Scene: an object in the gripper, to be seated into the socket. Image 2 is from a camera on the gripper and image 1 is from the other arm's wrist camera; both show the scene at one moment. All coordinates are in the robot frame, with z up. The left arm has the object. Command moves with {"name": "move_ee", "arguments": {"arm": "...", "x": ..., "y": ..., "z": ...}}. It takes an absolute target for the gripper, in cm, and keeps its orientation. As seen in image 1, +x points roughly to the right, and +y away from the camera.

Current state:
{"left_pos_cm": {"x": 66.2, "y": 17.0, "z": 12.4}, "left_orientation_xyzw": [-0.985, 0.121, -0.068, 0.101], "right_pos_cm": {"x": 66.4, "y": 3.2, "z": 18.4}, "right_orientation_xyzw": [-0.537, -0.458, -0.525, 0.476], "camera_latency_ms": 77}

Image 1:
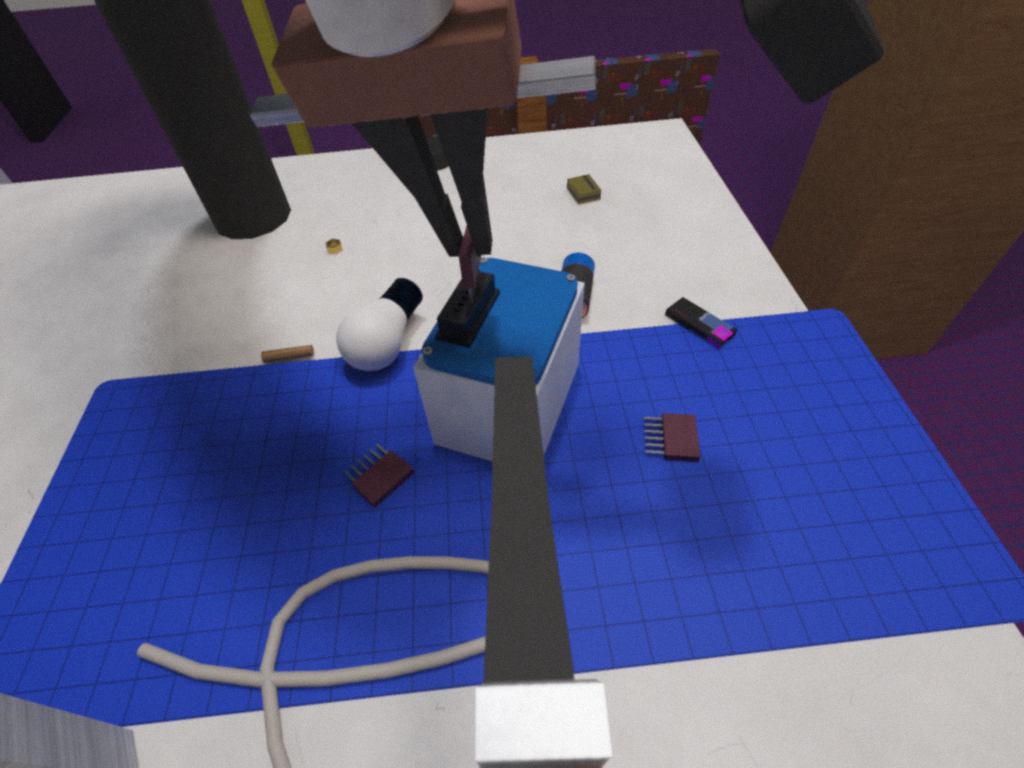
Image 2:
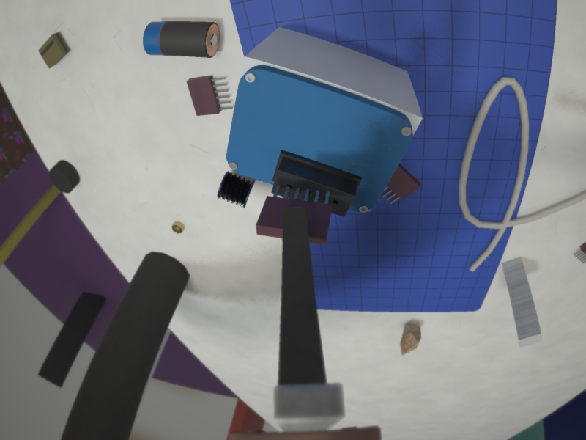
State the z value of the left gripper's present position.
12.4
